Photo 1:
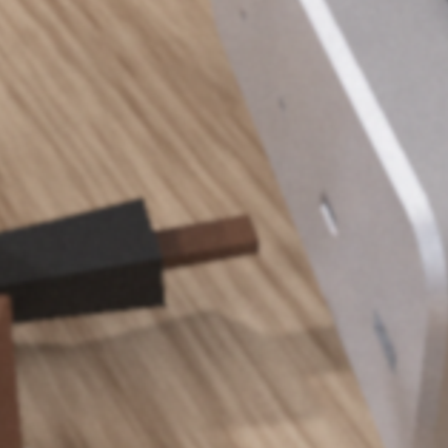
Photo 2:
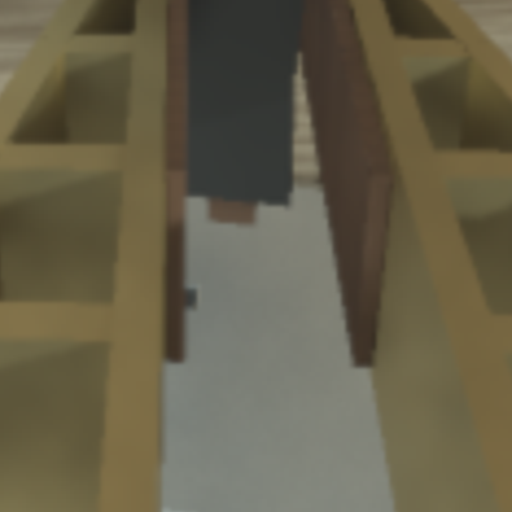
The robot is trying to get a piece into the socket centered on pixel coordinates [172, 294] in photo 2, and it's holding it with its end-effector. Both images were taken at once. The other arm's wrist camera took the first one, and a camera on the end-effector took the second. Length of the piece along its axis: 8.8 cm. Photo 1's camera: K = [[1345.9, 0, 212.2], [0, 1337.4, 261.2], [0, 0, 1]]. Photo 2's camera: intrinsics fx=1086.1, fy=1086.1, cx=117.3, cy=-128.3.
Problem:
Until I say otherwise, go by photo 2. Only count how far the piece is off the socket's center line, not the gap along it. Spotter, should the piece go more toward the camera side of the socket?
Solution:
Yes
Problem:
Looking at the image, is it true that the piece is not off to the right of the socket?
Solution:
No
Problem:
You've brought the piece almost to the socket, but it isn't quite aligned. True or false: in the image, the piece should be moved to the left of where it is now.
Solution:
True
